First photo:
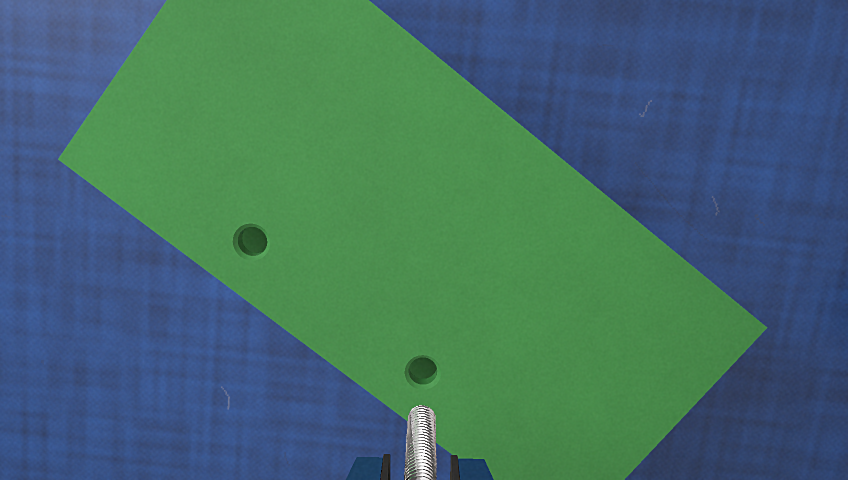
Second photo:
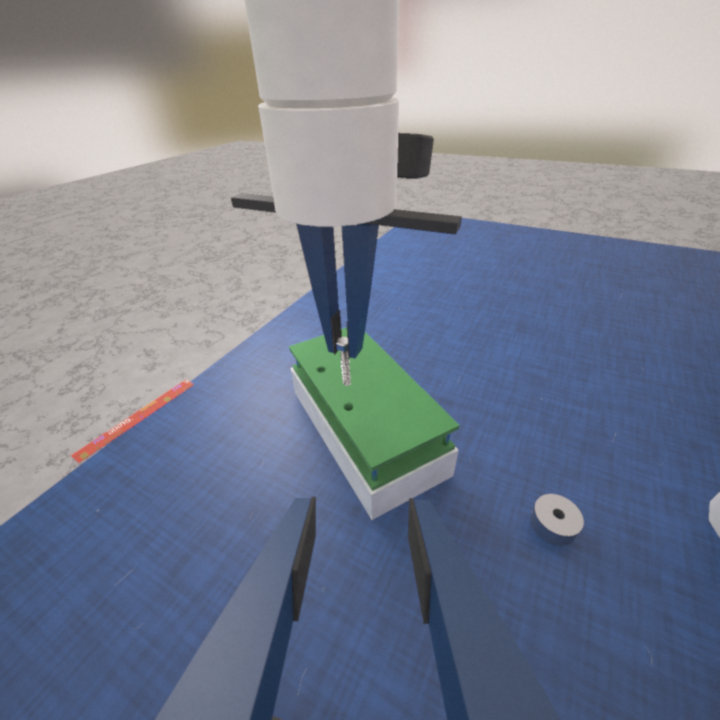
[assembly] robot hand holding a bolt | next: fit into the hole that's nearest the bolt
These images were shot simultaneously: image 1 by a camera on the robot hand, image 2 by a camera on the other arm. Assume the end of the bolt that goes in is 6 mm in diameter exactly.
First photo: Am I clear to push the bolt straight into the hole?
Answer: Yes. It's lined up and straight, so slide it straight in.

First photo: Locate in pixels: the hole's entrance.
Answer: [422, 372]

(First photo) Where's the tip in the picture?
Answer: [421, 417]

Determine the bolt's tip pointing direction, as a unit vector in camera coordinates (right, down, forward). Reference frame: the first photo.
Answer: [0.02, -0.18, 0.98]

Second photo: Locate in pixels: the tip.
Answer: [346, 383]

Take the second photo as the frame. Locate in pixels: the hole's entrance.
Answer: [348, 406]

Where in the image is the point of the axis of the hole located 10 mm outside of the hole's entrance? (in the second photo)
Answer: [348, 397]

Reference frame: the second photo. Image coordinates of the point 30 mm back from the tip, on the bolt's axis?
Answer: [344, 351]

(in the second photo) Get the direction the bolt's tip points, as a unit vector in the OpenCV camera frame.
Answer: [0.04, 0.77, 0.64]

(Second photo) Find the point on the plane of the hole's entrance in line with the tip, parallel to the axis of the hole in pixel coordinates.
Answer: [348, 406]

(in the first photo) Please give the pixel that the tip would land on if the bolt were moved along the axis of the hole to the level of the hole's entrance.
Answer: [422, 372]
